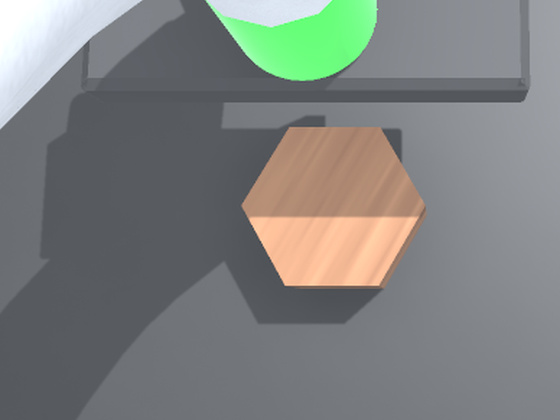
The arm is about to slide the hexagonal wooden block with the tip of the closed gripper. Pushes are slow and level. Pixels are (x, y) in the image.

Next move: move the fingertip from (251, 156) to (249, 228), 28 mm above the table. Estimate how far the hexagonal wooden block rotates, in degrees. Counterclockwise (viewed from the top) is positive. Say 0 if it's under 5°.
18
